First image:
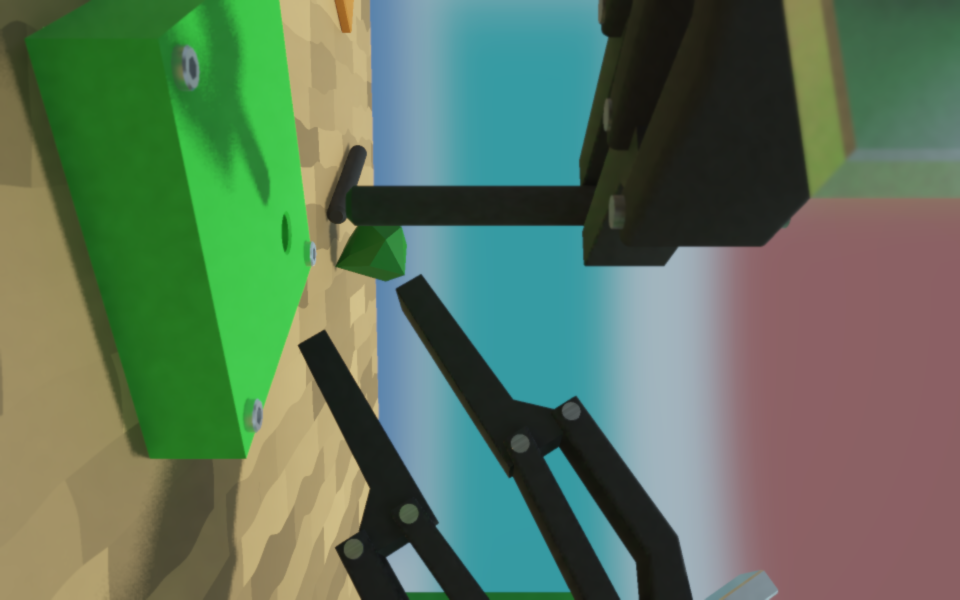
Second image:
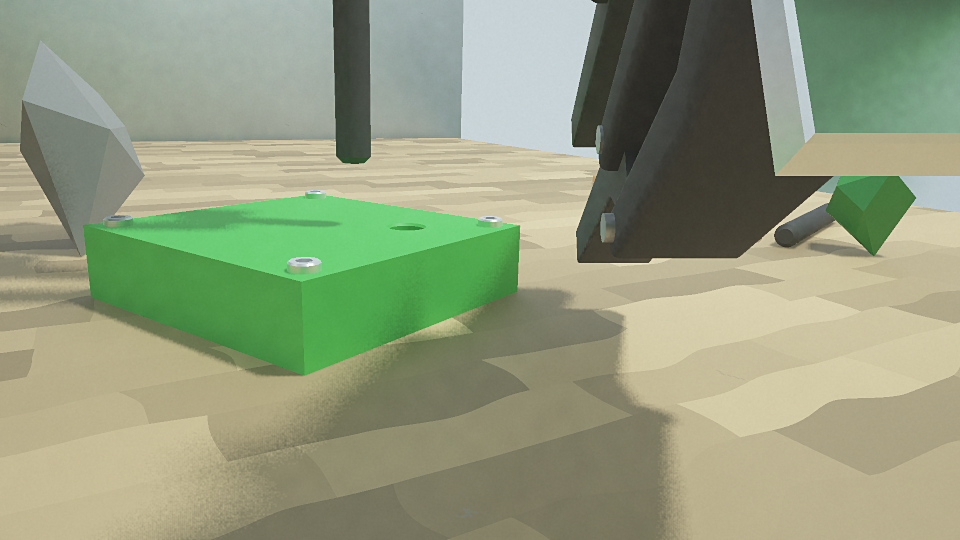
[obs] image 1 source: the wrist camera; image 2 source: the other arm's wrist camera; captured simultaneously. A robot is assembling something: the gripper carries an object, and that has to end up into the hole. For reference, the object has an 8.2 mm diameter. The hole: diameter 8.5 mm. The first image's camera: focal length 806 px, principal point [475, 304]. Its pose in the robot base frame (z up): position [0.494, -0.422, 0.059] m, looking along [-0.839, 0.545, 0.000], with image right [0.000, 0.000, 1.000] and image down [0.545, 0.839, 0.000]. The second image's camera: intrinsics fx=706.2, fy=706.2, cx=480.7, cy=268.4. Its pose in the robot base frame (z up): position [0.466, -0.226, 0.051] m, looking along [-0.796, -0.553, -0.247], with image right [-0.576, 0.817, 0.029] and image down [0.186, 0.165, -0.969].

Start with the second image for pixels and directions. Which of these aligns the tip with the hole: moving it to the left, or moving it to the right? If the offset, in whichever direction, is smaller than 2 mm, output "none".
right
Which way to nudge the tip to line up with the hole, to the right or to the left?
right
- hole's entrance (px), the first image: [286, 233]
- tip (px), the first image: [347, 205]
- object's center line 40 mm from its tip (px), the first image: [541, 205]
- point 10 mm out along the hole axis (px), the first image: [332, 233]
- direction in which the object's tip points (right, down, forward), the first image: [-1.00, 0.00, 0.00]
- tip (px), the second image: [353, 162]
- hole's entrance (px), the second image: [406, 226]
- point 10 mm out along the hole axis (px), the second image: [406, 185]
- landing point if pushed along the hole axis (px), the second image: [354, 225]
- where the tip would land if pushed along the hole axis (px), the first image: [273, 205]
